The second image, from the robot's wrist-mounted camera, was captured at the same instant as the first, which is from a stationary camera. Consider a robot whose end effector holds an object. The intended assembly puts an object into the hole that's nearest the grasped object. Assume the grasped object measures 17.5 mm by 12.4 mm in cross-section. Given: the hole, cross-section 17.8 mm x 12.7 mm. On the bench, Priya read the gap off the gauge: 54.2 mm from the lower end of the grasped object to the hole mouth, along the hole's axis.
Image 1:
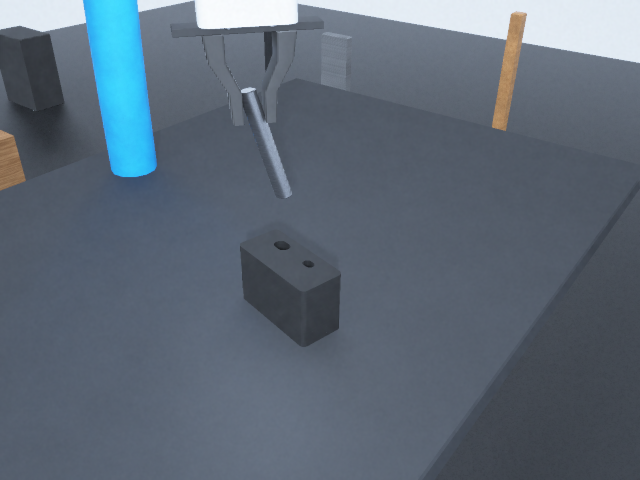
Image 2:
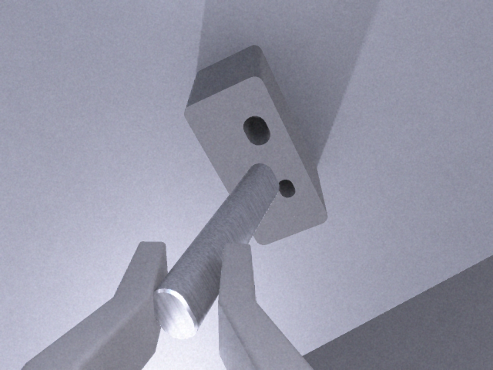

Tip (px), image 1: [284, 195]
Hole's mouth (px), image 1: [282, 245]
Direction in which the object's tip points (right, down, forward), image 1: [0.28, 0.83, 0.49]
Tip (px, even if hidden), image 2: [263, 180]
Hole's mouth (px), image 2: [256, 130]
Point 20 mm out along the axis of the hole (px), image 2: [257, 146]
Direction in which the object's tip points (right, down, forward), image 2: [0.30, -0.38, 0.88]
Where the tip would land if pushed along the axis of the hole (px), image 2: [262, 132]
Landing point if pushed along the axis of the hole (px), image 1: [285, 245]

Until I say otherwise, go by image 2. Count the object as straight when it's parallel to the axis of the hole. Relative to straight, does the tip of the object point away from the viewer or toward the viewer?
away

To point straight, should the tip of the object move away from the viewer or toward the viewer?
toward

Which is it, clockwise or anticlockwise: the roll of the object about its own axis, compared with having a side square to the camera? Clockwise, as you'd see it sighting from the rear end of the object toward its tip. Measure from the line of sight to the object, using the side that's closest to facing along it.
Clockwise

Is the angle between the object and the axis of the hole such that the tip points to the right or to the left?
Right

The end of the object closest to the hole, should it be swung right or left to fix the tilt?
It should be swung left.

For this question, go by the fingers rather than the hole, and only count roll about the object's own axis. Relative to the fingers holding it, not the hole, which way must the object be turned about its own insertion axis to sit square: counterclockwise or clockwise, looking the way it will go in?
Clockwise

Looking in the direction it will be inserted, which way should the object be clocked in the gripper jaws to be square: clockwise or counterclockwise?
Clockwise

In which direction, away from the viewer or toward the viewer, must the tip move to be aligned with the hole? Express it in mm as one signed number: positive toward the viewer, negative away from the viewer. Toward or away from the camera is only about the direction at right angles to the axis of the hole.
0.9

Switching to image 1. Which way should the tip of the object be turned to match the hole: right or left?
Left

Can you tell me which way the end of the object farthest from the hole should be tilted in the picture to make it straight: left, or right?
Right
